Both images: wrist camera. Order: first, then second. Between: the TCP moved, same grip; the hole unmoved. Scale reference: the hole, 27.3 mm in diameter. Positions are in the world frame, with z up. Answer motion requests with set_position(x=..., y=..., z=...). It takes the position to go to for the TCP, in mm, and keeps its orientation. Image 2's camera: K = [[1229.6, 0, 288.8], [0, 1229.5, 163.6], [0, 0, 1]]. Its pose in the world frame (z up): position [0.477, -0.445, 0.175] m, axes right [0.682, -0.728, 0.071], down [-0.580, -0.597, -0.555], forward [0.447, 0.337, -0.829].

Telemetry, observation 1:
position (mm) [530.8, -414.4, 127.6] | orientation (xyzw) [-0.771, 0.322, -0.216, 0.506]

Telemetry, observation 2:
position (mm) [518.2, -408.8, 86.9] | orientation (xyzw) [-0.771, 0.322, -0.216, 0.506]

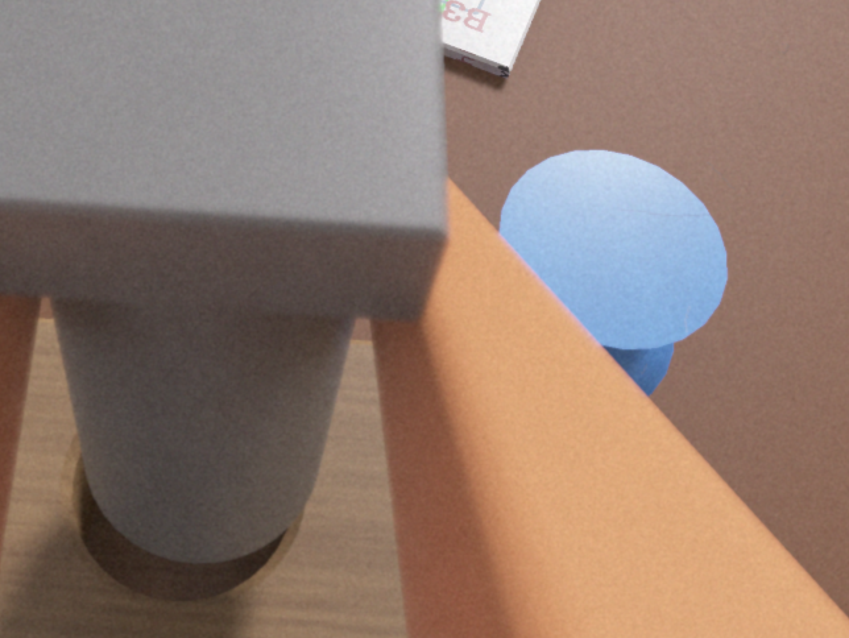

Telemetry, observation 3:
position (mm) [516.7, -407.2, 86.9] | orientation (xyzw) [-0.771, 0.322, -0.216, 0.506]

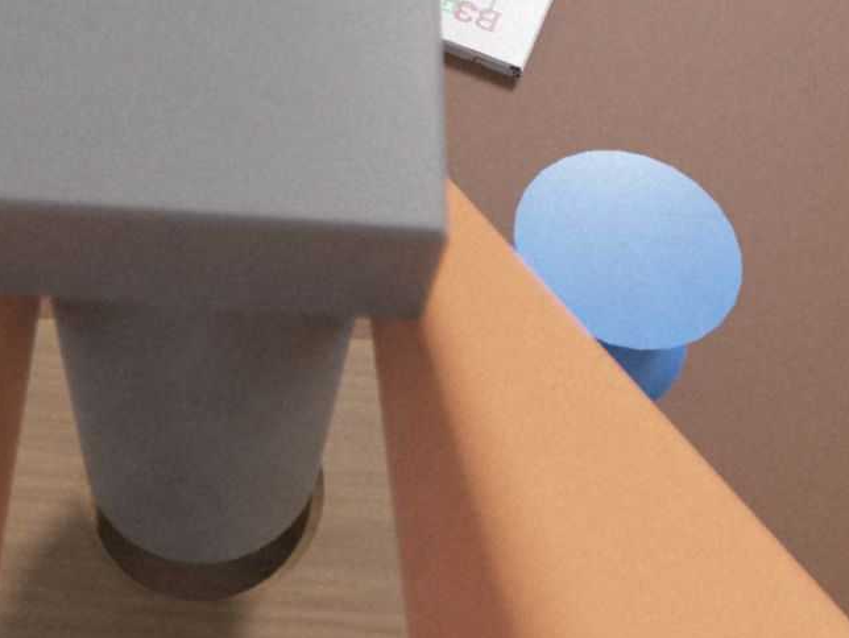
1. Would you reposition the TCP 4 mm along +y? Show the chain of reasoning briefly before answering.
Now at [516.7, -407.2, 86.9]
Move by [0.0, 4.0, 0.0]
x: 516.7 + 0.0 = 516.7
y: -407.2 + 4.0 = -403.2
z: 86.9 + 0.0 = 86.9
So: set_position(x=516.7, y=-403.2, z=86.9)

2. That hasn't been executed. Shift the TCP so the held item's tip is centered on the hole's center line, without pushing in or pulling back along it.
set_position(x=516.6, y=-407.3, z=86.9)

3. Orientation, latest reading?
[-0.771, 0.322, -0.216, 0.506]
